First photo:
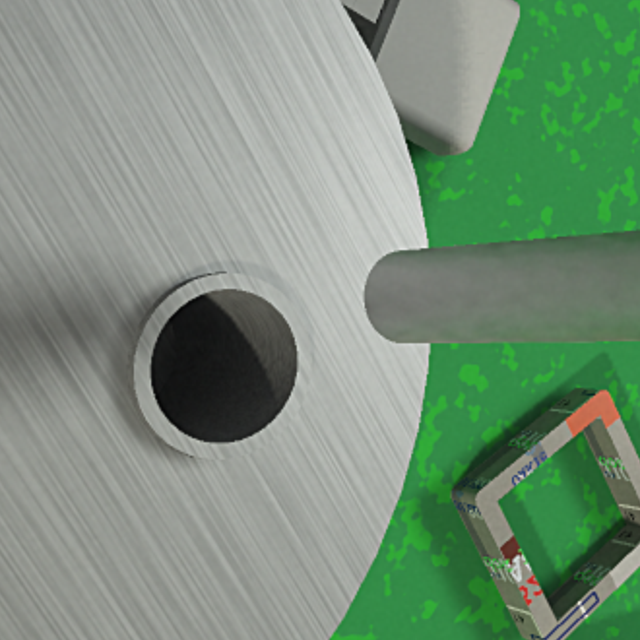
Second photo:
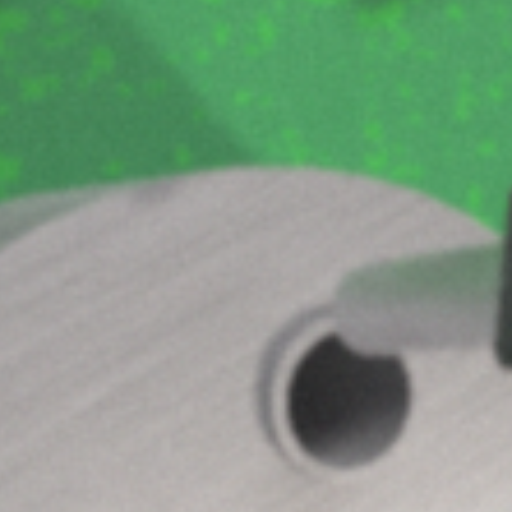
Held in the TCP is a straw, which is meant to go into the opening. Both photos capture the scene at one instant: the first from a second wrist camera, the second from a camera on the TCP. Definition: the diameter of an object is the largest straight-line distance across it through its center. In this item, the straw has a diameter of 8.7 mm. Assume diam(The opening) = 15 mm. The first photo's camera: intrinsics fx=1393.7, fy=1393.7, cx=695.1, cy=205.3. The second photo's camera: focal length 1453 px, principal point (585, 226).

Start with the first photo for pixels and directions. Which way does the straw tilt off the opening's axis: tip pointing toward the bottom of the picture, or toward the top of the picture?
Down
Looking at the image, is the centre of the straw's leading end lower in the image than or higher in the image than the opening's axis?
Higher
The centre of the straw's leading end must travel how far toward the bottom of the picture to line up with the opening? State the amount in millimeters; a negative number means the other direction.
8
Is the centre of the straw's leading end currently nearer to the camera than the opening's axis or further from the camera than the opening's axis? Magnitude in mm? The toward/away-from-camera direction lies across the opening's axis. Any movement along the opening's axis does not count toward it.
Further, 9 mm
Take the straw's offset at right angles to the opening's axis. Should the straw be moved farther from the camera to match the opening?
No
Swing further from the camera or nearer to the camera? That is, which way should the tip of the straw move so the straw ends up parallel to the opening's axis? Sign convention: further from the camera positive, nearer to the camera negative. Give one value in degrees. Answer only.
4
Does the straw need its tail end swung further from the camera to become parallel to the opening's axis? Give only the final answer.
No
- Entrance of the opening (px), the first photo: (226, 365)
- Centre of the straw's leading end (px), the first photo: (403, 296)
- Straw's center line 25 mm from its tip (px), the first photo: (585, 288)
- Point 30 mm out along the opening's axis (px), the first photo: (387, 386)
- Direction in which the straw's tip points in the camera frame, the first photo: [-0.74, 0.07, 0.67]
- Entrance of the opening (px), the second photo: (350, 398)
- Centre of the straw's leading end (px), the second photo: (374, 309)
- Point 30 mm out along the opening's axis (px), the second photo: (511, 422)
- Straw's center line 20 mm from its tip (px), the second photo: (483, 296)
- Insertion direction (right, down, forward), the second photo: [-0.61, 0.02, 0.79]
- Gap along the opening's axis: 16 mm
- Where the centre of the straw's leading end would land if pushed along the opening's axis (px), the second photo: (295, 305)
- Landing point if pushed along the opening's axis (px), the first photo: (317, 293)
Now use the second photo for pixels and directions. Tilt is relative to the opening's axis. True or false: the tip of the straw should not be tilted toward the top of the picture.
False
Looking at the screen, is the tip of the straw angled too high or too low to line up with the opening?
Too low
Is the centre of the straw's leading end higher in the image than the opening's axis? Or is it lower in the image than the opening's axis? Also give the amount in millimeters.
Higher, 9 mm
